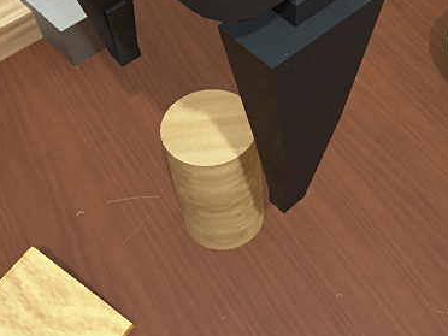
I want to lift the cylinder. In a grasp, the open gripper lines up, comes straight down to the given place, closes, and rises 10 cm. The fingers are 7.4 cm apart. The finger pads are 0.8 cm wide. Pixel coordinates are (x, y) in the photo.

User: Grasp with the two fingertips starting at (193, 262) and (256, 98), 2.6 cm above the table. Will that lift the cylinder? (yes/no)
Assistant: yes
